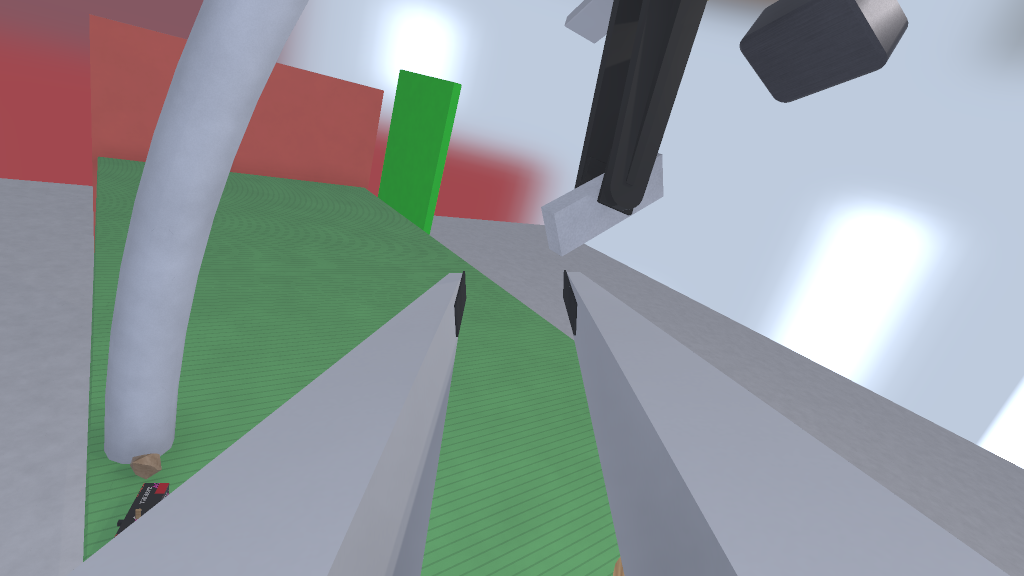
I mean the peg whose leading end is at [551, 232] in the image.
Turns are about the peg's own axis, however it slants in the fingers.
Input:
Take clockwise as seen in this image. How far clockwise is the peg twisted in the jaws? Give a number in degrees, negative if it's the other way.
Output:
26

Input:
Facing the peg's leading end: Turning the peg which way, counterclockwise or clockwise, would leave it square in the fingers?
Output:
Counterclockwise

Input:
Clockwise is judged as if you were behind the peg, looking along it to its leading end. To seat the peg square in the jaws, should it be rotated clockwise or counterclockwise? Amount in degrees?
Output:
Clockwise, 26°

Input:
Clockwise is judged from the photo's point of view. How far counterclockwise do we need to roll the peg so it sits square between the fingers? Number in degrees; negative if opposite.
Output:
26
